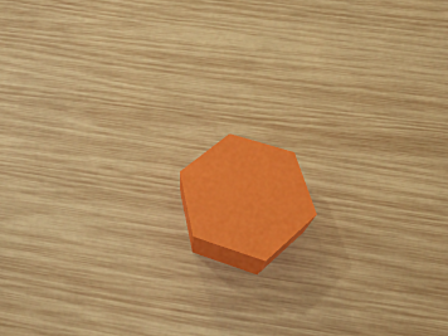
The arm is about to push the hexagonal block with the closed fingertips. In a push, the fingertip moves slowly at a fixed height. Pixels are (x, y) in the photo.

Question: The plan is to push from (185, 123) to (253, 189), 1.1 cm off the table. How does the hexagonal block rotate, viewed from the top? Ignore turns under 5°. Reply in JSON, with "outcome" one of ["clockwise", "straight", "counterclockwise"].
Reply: {"outcome": "clockwise"}
